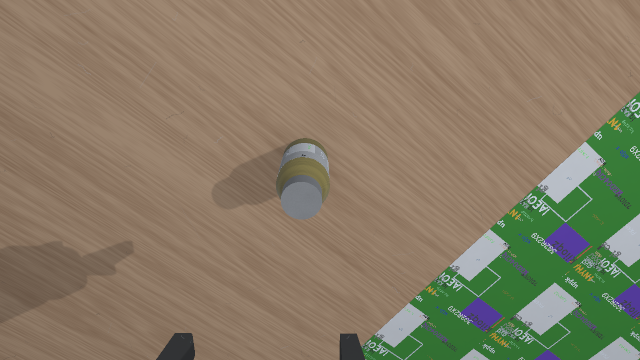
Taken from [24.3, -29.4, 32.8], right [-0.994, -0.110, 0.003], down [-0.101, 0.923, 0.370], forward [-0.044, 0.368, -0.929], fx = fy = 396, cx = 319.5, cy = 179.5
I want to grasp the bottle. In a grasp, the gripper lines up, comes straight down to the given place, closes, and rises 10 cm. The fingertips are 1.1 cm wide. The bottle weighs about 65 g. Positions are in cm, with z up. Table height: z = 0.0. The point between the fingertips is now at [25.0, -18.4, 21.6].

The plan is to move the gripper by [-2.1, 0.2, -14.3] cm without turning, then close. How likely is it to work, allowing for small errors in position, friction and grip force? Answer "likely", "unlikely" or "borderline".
borderline
